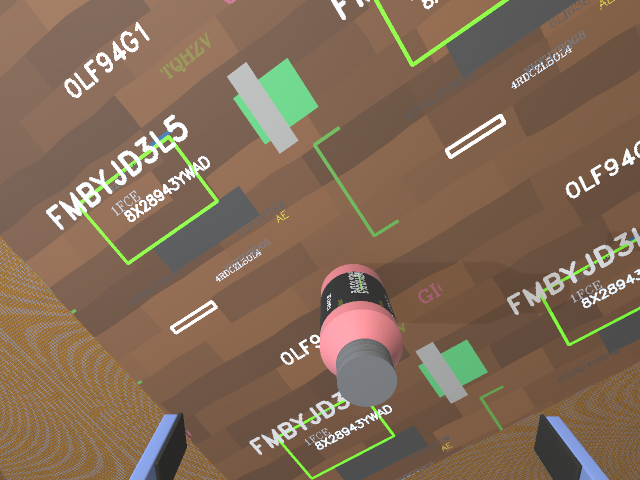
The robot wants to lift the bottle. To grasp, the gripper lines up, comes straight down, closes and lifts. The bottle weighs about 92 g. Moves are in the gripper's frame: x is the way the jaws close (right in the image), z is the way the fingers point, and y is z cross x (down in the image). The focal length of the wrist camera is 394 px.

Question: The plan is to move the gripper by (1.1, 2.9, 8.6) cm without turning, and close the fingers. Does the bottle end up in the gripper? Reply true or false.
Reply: true
